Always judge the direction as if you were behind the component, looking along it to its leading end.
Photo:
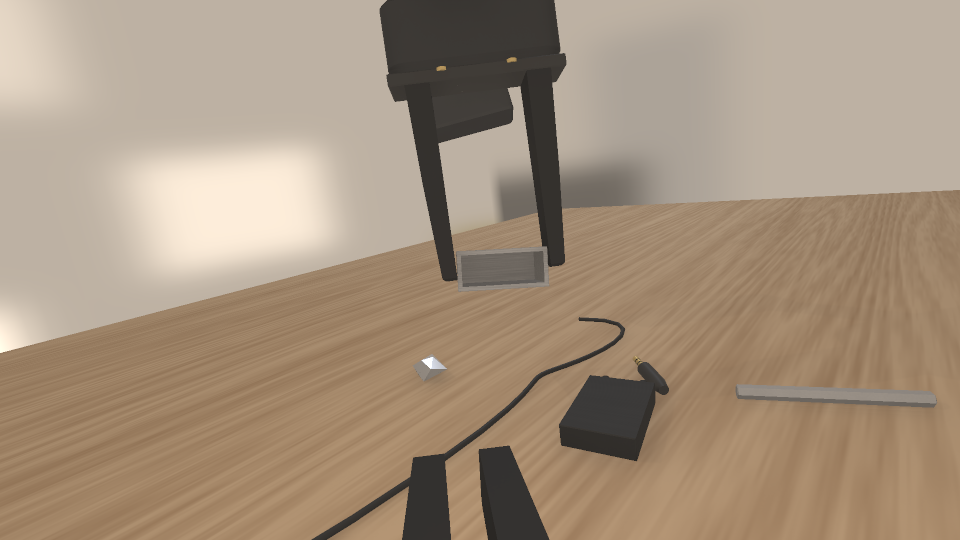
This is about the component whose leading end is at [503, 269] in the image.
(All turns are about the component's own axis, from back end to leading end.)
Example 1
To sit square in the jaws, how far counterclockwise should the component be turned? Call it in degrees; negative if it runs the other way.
-5
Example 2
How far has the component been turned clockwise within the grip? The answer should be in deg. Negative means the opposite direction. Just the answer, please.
-5
